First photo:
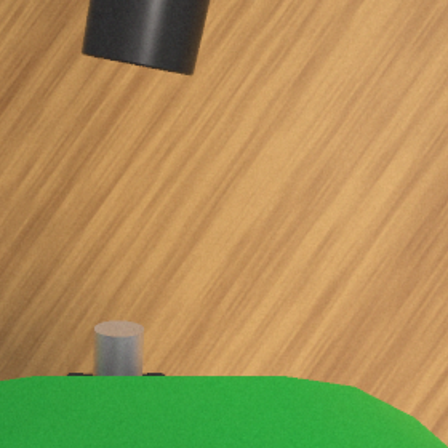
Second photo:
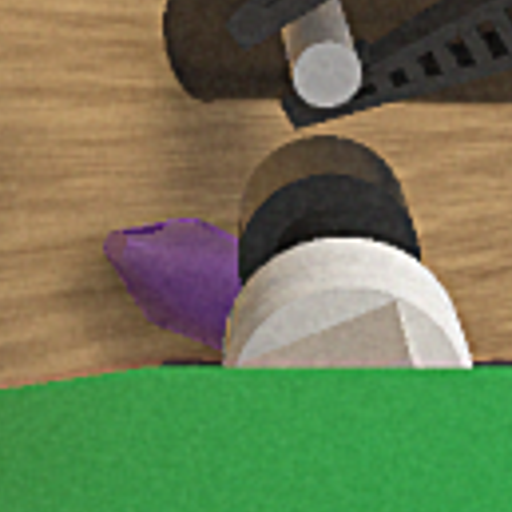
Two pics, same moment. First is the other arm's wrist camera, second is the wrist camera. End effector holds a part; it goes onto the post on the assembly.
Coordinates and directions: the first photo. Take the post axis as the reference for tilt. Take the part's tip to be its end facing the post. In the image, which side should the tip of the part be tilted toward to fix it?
Right
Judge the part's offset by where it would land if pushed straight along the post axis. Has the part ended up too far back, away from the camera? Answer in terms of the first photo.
Yes
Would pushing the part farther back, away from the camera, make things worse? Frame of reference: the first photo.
Yes
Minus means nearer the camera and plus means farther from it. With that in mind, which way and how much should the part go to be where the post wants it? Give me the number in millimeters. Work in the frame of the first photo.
-4.5 mm
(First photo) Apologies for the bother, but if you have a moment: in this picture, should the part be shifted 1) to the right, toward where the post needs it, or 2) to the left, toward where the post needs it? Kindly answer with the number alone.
2
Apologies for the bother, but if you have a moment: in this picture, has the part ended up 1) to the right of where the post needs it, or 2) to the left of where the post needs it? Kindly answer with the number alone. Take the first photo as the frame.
1
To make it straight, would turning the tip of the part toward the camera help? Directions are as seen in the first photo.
Yes
